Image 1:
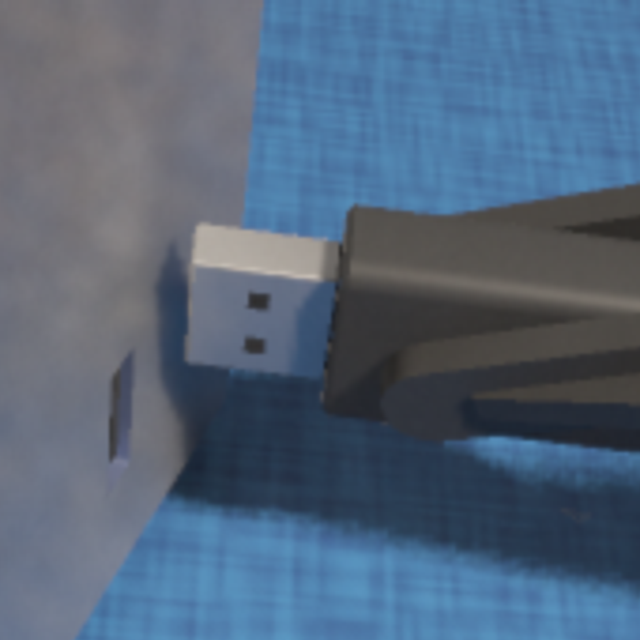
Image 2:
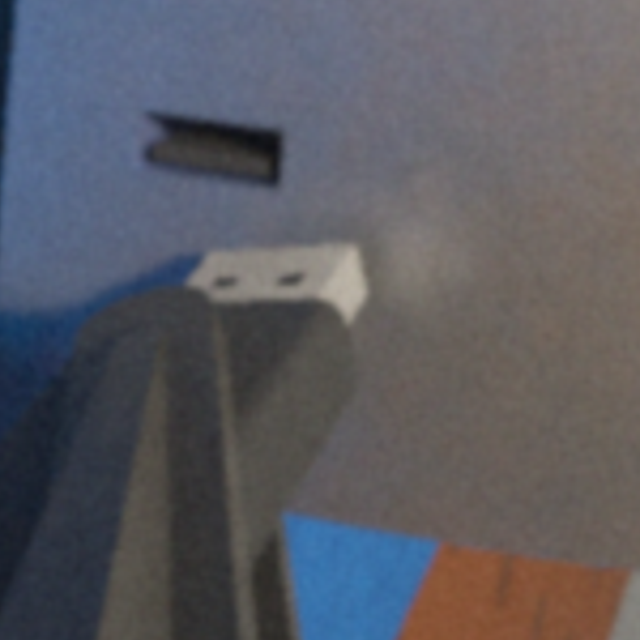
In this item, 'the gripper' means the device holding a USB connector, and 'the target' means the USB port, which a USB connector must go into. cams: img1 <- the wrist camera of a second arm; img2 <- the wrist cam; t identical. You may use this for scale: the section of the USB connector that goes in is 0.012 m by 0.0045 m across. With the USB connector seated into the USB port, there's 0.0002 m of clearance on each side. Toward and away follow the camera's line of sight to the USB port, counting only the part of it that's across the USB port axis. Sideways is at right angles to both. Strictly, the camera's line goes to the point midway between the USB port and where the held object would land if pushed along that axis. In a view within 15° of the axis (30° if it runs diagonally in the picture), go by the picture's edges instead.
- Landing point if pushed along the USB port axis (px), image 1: (162, 285)

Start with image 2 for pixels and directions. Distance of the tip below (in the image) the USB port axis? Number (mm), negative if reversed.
11.5

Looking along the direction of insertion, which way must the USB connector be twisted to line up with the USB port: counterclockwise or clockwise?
clockwise
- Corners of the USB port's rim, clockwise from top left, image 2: (137, 108), (285, 130), (279, 191), (132, 168)
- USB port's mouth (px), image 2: (207, 150)
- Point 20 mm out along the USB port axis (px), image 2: (107, 189)
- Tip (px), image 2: (288, 272)
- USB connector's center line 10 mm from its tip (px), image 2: (244, 335)

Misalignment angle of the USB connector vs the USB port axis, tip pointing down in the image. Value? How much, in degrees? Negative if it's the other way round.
-14

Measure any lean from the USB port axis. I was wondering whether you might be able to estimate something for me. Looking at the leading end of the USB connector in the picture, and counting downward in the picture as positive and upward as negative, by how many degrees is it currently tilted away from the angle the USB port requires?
-14°
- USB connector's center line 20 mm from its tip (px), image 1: (428, 324)
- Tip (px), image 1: (190, 294)

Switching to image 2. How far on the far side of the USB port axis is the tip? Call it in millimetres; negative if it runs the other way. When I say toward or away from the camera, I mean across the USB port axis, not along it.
-2.3

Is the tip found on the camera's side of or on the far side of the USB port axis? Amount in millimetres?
Camera's side, 2.3 mm
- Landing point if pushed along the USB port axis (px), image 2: (299, 266)
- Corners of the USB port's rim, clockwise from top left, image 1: (134, 344), (129, 463), (107, 496), (111, 377)
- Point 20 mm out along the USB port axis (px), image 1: (344, 493)
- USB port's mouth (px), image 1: (120, 422)

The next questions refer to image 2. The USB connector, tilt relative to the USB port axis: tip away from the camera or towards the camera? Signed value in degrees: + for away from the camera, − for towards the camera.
-9

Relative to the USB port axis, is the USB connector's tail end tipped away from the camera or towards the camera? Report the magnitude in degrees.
Away, 9°

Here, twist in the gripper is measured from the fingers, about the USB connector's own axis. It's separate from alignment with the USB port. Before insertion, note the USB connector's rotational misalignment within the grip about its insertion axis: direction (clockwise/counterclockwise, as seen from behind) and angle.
Clockwise, 5°

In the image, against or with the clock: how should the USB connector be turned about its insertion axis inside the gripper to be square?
against the clock
